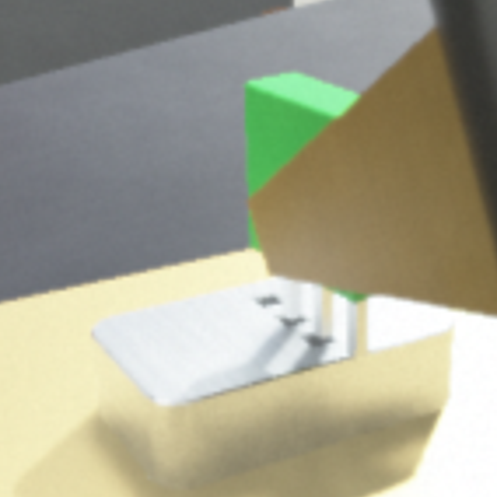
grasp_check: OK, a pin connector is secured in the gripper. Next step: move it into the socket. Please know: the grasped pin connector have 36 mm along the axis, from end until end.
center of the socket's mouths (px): (292, 318)
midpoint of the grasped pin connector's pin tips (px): (323, 333)
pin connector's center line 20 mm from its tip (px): (323, 209)
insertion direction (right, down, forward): [-0.02, 0.88, 0.47]
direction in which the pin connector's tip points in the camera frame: [-0.01, 0.88, 0.47]
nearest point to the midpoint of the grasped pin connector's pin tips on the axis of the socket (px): (292, 311)
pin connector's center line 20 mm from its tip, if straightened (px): (324, 208)
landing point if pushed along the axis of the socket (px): (323, 340)
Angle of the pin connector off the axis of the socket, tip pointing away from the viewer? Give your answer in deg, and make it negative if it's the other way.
0.2
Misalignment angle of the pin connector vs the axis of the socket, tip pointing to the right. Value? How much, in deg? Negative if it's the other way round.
0.3
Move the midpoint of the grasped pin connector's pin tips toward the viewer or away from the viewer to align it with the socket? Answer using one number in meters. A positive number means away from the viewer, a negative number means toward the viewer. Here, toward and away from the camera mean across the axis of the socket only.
0.0078
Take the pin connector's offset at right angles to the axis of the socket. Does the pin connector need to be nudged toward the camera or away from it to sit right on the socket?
Away from it
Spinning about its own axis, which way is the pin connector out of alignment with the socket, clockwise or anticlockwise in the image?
It's out anticlockwise.
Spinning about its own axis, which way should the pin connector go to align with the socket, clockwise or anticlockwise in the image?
It should go clockwise.
